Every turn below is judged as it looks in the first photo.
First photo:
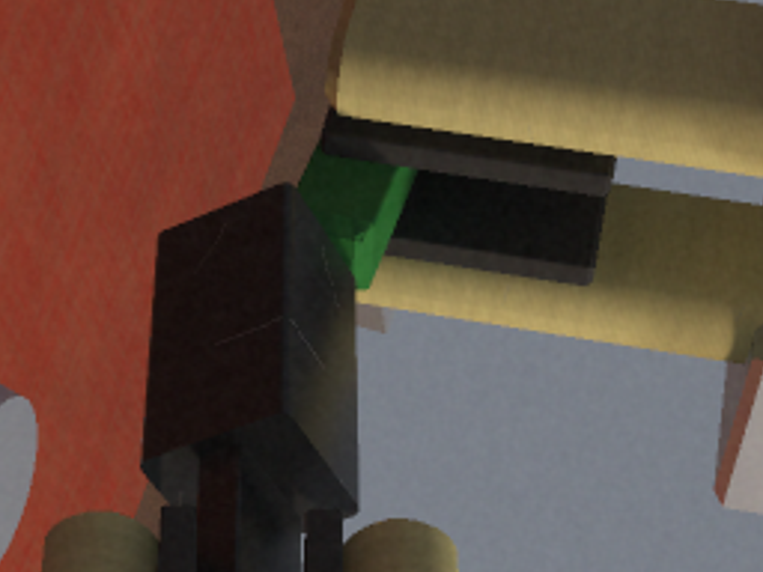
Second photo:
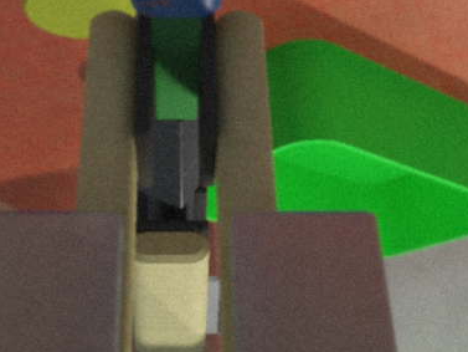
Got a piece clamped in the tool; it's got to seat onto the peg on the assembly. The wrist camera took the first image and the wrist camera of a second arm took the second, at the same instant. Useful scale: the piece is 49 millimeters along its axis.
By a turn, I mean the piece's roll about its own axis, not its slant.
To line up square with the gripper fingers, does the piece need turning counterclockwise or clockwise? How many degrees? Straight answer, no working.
Clockwise, 29.1°

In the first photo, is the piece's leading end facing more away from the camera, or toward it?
Away

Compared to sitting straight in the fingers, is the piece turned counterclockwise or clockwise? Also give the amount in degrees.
Counterclockwise, 29.1°
